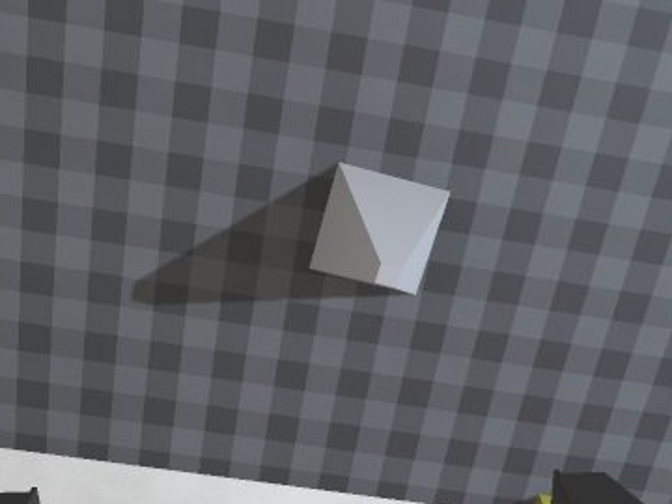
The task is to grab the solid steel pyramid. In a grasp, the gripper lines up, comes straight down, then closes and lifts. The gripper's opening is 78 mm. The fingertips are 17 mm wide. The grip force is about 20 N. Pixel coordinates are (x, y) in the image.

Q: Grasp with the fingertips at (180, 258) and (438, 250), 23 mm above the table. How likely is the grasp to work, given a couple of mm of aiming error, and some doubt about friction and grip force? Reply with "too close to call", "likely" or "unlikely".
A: too close to call
